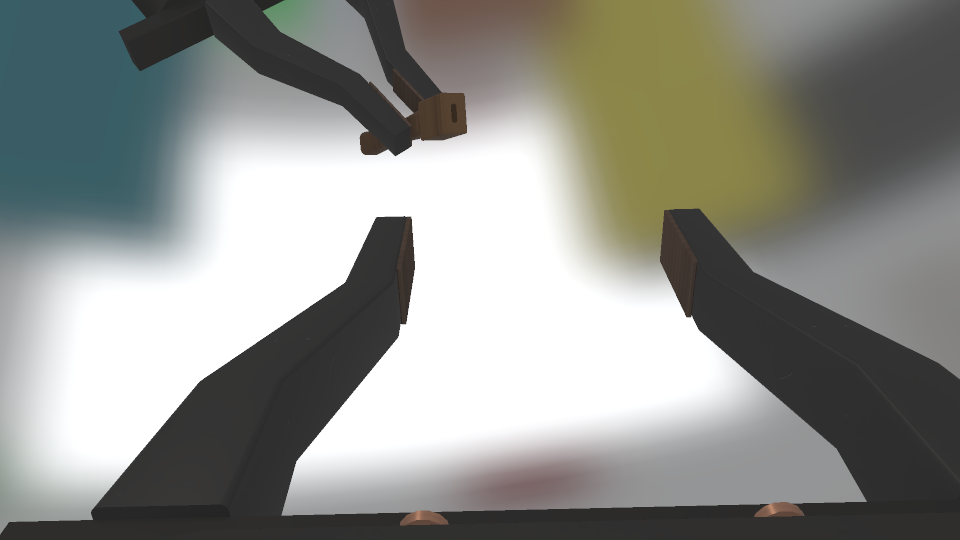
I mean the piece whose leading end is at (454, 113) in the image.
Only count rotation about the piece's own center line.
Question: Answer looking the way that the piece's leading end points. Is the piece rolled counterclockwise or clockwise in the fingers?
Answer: Counterclockwise

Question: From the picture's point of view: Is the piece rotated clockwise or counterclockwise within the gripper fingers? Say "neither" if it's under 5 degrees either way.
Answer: Clockwise

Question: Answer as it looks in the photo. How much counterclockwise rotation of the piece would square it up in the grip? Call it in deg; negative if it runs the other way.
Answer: 28

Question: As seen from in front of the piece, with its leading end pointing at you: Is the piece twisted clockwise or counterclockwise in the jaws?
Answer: Clockwise

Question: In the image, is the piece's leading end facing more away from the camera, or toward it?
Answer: Toward
